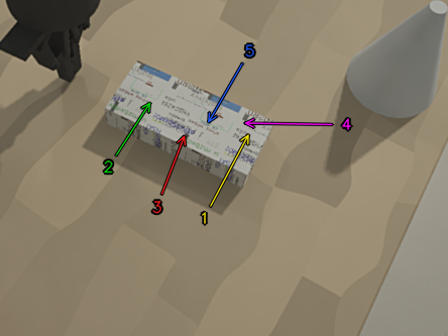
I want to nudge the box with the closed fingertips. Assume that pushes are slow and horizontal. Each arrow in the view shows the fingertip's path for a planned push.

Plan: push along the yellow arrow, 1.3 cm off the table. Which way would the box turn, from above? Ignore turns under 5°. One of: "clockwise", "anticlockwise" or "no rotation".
anticlockwise
